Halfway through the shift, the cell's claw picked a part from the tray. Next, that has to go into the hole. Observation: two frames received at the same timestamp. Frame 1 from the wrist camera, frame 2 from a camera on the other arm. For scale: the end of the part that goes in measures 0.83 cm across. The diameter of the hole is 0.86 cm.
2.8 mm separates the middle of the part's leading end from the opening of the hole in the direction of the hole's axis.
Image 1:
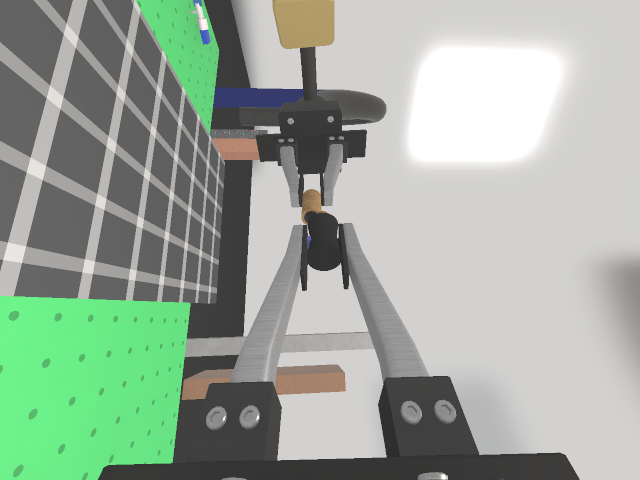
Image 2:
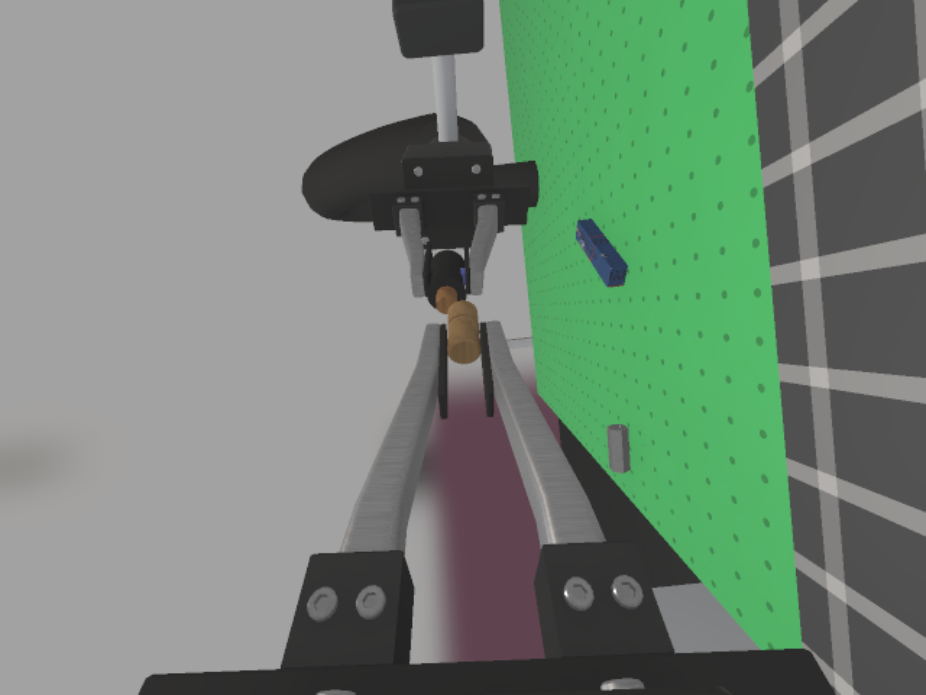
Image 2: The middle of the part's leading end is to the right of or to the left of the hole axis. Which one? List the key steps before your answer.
Tip at (446, 305), hole at (462, 313)
Gap along the axis ≈ 2.8 mm
Pushed straight in, it lands at (446, 309)
Its miss has a component of 16.3 px left
Scale that way ≈ 2.58 px/mm
Offset = 16.3 / 2.58 = 6.3 mm
=> Left

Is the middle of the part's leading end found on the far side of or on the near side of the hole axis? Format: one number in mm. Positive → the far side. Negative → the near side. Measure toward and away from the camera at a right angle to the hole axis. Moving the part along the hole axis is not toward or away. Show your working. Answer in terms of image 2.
Image 2: tip at (446, 305), hole at (462, 313)
Image 1: tip at (322, 217), hole at (311, 217)
Let g be the gap along the axis, d the offset away from image 2's camera, and s the offset to the right in image 2
s ≈ -6.3 mm
In image 2 it looks 3.1 mm out along the axis: 0.56 g - 0.82 d - 0.03 s = 3.1
In image 1 it looks -0.3 mm out along the axis: 0.55 g + 0.83 d + 0.08 s = -0.3
Solving: g = 2.8 mm, d = -1.6 mm
=> -1.6

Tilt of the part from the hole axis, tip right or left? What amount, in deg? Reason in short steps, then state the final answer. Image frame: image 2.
Tip at (446, 305)
30 mm back along its center line: (447, 270)
If it were straight, that would be at (447, 269)
The difference has a component of 0.6 px right
At about 2.21 px/mm, that's 0.6 / 2.21 = 0.3 mm
Its tail end leans asin(0.3 / 30) = 1° that way, so its tip points left
=> Left, 1°
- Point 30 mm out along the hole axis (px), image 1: (311, 252)
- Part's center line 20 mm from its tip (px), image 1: (323, 239)
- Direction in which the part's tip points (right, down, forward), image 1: [-0.01, -0.63, 0.77]
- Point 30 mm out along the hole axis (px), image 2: (461, 275)
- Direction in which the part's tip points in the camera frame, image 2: [0.02, 0.63, -0.78]
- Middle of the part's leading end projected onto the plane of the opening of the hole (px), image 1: (322, 214)

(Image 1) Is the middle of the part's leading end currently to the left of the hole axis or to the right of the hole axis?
Right

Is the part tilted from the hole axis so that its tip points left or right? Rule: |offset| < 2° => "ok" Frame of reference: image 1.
ok
